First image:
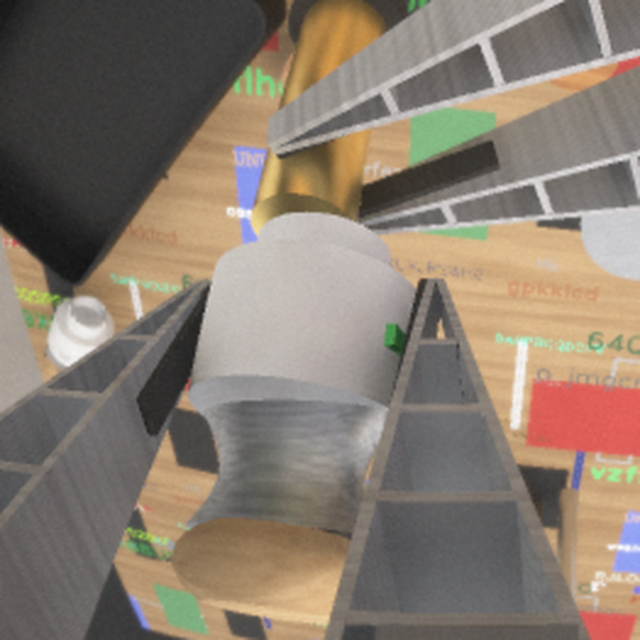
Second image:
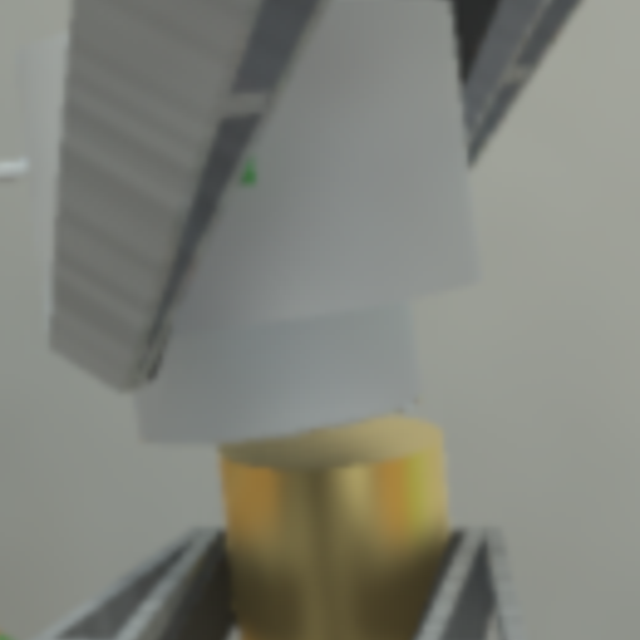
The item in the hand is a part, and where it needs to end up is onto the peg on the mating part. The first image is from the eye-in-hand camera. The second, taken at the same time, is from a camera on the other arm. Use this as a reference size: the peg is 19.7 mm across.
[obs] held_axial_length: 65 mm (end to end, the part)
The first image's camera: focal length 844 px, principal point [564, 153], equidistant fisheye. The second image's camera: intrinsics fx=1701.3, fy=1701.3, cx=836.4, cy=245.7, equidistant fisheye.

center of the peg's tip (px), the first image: [302, 227]
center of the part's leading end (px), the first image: [324, 247]
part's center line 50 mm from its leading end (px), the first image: [284, 520]
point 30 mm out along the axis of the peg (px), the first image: [276, 373]
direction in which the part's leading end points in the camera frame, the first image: [0.00, -0.80, 0.60]
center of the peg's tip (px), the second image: [330, 440]
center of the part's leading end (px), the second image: [281, 417]
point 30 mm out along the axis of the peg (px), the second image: [307, 89]
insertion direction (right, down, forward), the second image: [0.02, 0.99, 0.13]
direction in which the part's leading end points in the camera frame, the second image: [0.11, 0.99, 0.07]
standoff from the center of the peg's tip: 2.9 mm
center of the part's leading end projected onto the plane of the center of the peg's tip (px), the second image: [284, 450]
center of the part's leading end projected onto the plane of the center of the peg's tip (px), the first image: [326, 235]
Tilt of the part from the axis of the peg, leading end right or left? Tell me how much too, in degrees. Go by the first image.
0°
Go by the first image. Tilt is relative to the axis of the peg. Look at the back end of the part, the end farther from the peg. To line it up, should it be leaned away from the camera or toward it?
Toward it
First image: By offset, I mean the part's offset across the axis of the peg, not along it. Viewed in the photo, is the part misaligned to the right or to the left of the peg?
Right
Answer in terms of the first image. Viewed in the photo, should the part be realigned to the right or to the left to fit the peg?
Left
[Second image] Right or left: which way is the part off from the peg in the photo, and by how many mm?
Left, 4.0 mm
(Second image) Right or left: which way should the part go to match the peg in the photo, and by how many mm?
Right, 4.0 mm
